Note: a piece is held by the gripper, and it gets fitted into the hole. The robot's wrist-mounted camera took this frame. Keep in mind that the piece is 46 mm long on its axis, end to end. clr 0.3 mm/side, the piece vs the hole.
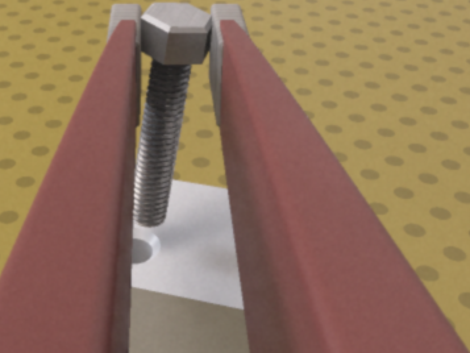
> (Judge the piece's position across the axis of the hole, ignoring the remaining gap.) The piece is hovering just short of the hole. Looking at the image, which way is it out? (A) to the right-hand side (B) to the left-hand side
A
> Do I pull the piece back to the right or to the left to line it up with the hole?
left
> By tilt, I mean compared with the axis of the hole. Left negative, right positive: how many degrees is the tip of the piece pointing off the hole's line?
-7.4°
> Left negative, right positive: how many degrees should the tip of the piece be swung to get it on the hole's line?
7.4°
